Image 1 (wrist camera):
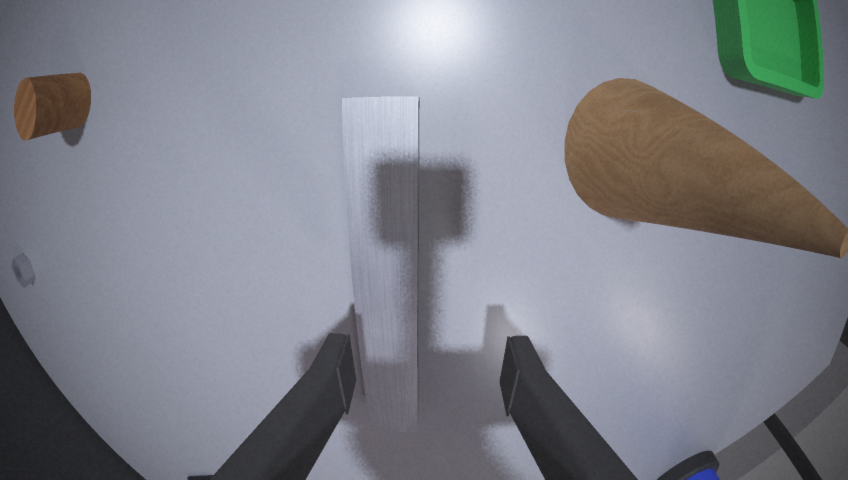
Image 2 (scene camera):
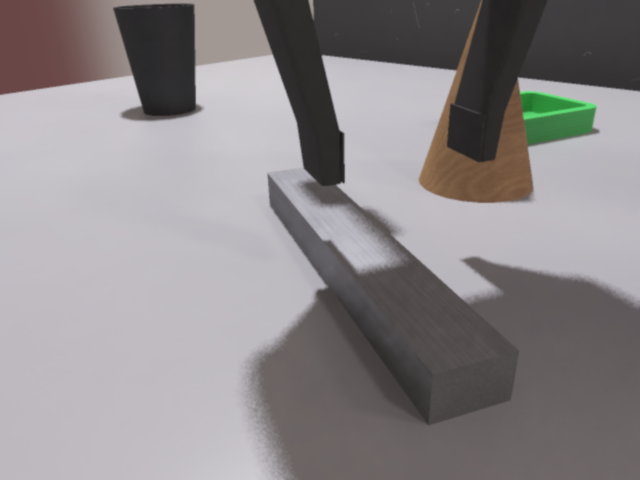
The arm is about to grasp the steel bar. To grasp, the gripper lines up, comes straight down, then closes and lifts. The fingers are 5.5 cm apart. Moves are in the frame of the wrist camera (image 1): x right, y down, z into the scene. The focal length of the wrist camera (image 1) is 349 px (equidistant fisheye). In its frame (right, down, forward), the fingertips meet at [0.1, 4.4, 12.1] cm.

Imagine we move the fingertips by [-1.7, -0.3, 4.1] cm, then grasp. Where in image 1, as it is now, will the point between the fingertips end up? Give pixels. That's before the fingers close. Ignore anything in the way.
[391, 325]

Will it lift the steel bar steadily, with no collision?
Yes

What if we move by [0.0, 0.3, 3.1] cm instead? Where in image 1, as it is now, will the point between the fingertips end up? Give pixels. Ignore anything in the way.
[427, 343]

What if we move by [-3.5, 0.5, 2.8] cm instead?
[348, 349]

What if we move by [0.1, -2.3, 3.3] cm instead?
[430, 286]

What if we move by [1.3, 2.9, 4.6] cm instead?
[451, 382]

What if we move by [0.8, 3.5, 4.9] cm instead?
[443, 390]

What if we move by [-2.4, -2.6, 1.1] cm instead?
[364, 285]

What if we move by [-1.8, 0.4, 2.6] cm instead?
[386, 348]
